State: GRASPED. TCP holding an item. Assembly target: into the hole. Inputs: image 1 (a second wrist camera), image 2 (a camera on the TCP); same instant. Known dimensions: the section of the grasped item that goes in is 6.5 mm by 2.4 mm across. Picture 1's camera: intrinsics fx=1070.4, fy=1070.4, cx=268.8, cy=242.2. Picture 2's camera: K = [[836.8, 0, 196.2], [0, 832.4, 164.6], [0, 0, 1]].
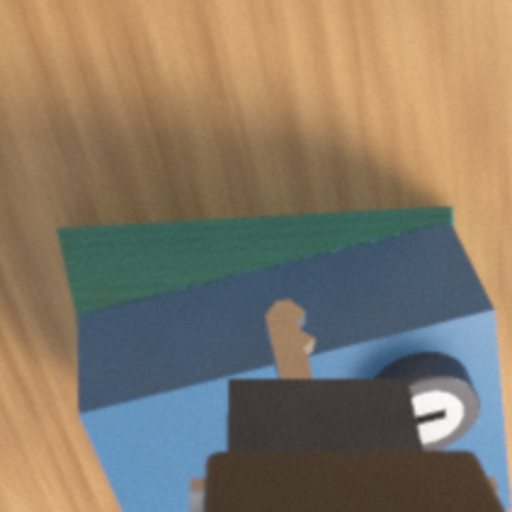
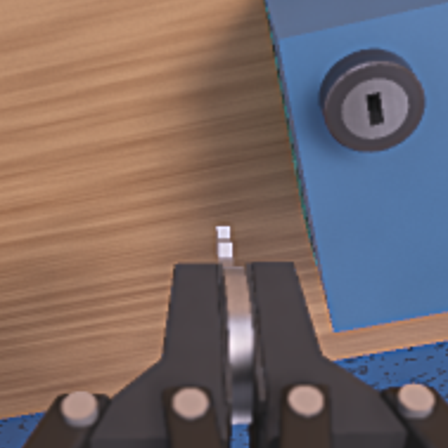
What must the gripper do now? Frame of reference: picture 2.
Roll the item 12.2° counterclockwise, as seen from its rear end. Shift the item 35 mm right and 18 mm to the near side. Then guide it straight in.

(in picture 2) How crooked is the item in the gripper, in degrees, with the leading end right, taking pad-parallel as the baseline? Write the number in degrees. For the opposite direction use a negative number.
-0.8
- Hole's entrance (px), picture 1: (428, 417)
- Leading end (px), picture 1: (283, 306)
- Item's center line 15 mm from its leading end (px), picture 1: (300, 373)
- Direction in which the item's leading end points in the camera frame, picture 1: [-0.15, -0.60, 0.78]
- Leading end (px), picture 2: (222, 229)
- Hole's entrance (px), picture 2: (375, 109)
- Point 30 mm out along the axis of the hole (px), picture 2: (414, 191)
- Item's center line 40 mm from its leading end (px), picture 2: (238, 366)
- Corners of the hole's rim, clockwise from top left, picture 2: (365, 94), (380, 91), (384, 123), (370, 126)
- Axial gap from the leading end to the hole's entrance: 0 mm
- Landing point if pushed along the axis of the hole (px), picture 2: (222, 229)
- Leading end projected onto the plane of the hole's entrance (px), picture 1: (283, 305)

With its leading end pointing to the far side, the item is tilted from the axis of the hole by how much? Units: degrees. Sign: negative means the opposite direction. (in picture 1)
-0.8

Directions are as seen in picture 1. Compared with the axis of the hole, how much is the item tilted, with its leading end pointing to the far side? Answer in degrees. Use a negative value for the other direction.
-0.8
